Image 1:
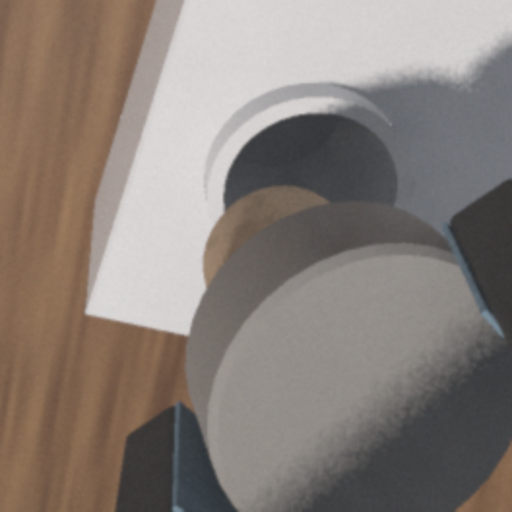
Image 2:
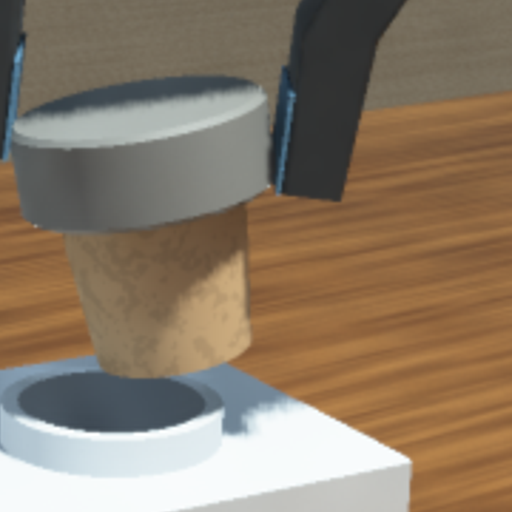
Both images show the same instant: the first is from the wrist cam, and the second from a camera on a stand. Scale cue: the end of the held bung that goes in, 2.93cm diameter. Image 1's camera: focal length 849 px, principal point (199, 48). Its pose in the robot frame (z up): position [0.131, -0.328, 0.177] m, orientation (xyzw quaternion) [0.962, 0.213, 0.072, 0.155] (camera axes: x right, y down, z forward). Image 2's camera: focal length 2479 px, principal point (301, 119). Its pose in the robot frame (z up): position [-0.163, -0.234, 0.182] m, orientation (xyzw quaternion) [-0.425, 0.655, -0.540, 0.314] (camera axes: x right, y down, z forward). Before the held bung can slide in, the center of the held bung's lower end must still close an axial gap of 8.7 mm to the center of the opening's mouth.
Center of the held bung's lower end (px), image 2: (175, 350)
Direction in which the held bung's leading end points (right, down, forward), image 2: [0.14, 0.96, 0.23]
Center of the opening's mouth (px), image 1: (310, 193)
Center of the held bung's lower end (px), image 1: (276, 257)
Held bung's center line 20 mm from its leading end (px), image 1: (318, 319)
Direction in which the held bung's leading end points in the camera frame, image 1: [-0.21, -0.20, 0.96]

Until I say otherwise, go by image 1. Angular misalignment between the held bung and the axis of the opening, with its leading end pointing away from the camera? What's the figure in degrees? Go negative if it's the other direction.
+4.2

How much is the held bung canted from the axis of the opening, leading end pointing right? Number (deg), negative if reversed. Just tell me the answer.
-9.8
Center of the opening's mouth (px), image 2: (112, 401)

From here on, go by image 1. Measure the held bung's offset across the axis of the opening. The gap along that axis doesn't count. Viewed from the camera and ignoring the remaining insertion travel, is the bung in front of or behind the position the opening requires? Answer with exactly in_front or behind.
behind

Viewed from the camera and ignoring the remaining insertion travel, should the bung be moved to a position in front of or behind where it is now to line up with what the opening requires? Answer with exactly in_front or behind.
in_front
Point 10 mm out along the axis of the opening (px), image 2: (113, 341)
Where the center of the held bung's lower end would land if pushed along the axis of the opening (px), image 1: (268, 229)
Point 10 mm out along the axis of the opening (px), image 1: (323, 223)
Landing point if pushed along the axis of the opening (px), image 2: (173, 402)

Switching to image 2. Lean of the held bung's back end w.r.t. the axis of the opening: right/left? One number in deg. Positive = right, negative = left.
-10.6

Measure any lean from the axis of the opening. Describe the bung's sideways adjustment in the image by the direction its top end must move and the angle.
Right, 10.6°

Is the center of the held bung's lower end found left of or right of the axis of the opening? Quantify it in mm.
9.8 mm right

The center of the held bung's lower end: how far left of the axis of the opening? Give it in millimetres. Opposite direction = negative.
-9.8

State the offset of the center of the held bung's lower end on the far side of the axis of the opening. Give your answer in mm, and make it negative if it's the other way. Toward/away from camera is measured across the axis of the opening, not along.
+0.4
